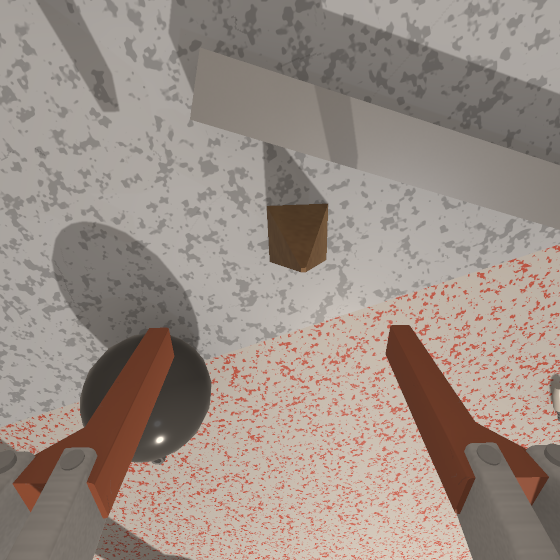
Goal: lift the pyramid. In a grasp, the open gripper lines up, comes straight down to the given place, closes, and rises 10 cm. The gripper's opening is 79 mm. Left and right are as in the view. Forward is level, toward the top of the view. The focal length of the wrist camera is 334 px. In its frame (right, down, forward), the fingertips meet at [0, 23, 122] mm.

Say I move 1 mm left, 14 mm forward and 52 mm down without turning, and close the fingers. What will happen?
It's held firmly, and lifts cleanly.

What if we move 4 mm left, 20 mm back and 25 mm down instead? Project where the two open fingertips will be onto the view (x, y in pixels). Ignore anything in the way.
[184, 344] and [356, 342]

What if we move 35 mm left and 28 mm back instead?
[94, 397] and [290, 395]
